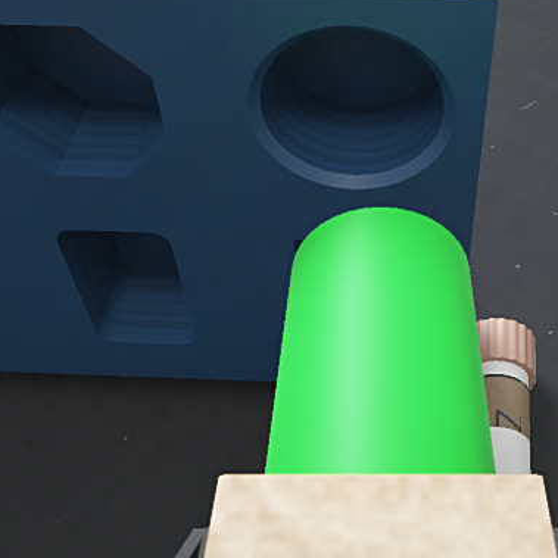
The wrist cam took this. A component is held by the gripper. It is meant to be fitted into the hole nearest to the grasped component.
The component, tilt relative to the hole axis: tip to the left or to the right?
left
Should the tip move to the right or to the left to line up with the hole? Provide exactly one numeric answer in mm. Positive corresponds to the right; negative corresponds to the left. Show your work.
Tip at (380, 270), hole at (351, 114)
Gap along the axis ≈ 23.5 mm
Pushed straight in, it lands at (386, 178)
Its miss has a component of 40.2 px to the right
Scale that way ≈ 5.26 px/mm
Offset = 40.2 / 5.26 = 7.6 mm
=> -7.6
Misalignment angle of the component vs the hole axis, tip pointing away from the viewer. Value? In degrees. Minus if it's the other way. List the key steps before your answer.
If it were straight, the component would be seen about 50° from end-on
It's seen about 42° from end-on
Its rear end leans 50 - 42 = 8° toward the viewer, so its tip points away from the viewer
=> 8
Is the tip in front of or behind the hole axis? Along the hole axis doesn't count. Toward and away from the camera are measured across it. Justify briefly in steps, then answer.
Tip at (380, 270), hole at (351, 114)
Gap along the axis ≈ 23.5 mm
Pushed straight in, it lands at (386, 178)
Its miss has a component of 60.6 px away from the viewer
Scale that way ≈ 3.95 px/mm
Offset = 60.6 / 3.95 = 15.3 mm
=> behind
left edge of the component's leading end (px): (304, 265)
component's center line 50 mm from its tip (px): (380, 532)
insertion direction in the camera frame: [0.05, -0.71, 0.70]
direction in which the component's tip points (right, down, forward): [0.00, -0.60, 0.80]
